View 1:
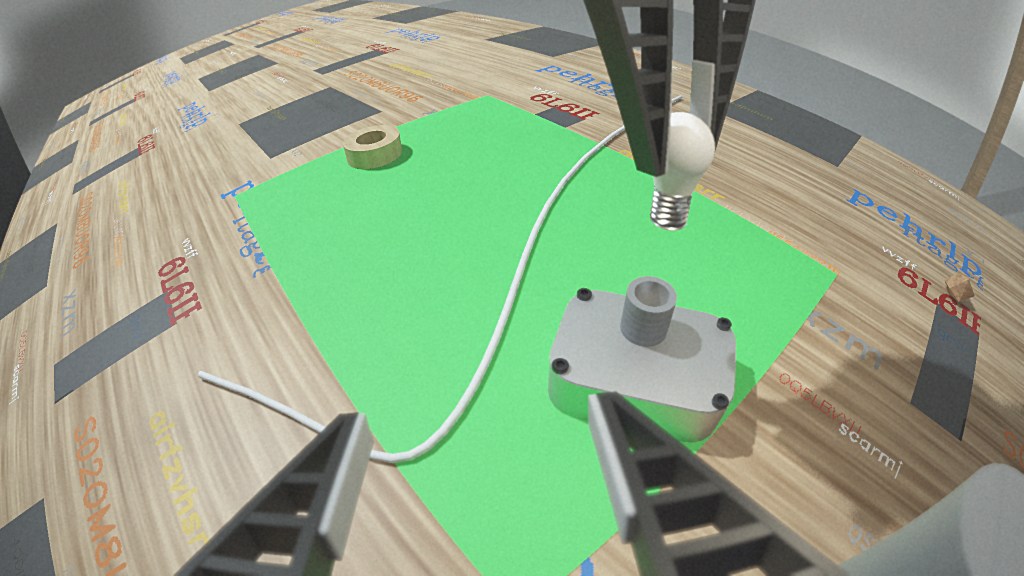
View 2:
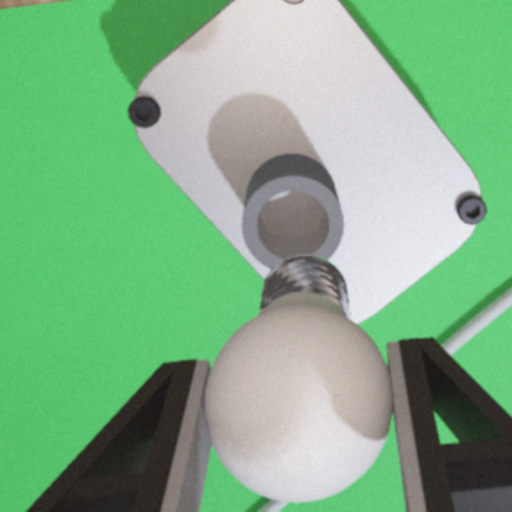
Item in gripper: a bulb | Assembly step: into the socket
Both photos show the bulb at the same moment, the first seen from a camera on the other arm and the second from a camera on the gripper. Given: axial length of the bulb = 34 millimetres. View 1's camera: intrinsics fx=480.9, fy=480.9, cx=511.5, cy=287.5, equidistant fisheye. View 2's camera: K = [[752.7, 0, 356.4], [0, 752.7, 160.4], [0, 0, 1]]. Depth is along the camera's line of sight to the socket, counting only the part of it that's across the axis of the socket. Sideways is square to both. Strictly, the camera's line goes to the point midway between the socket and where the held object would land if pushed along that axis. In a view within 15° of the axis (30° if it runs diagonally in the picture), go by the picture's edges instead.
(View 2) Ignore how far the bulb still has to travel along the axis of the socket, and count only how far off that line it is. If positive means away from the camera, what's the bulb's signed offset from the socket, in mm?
-0.8 mm
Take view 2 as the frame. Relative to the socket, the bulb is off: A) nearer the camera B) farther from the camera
A
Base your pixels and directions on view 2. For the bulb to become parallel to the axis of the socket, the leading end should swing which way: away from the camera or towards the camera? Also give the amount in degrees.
4° away
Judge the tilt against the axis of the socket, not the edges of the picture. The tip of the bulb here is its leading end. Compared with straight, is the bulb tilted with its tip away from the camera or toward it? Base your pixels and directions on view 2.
It's tilted with its tip toward the camera.
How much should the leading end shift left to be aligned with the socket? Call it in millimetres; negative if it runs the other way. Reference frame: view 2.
1.2
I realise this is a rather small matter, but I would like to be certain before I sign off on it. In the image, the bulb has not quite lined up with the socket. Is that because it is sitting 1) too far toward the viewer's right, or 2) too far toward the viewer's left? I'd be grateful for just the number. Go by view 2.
1
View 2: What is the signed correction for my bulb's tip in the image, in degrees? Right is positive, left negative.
-4°
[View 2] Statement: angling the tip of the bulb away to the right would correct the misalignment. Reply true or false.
false
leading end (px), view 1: (667, 221)
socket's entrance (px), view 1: (652, 293)
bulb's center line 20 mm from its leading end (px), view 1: (678, 162)
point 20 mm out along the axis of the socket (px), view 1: (662, 249)
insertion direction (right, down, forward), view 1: [0.03, 0.72, 0.69]
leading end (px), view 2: (305, 292)
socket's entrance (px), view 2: (293, 225)
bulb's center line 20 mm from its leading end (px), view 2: (301, 374)
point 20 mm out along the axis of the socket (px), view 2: (295, 266)
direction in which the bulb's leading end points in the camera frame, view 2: [-0.04, -0.29, 0.96]
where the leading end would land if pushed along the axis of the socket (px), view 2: (299, 220)
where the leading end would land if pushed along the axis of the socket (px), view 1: (651, 296)
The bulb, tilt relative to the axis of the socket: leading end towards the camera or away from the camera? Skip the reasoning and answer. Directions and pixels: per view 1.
towards
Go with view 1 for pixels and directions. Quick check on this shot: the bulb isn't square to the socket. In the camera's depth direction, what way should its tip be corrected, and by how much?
Away from the camera, 5°
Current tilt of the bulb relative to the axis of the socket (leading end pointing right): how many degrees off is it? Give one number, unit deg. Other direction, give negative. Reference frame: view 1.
1
